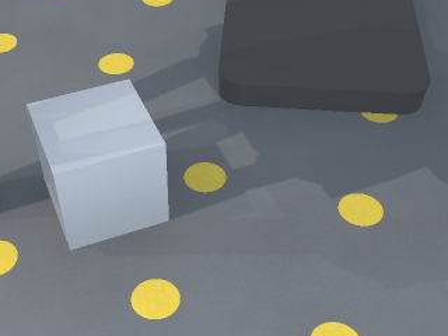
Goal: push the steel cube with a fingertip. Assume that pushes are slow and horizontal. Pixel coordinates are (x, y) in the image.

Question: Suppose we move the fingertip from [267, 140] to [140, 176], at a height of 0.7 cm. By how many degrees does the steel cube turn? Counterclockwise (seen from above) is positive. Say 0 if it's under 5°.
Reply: 0
